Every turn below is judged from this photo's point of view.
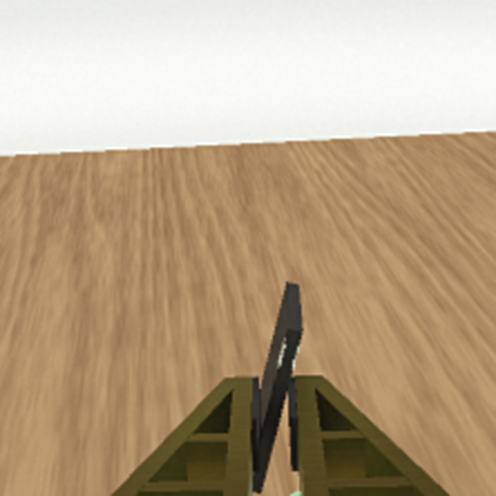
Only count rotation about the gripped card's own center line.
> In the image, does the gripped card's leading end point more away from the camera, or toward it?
Away
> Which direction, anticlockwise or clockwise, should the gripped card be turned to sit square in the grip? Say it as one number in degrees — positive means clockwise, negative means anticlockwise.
-15
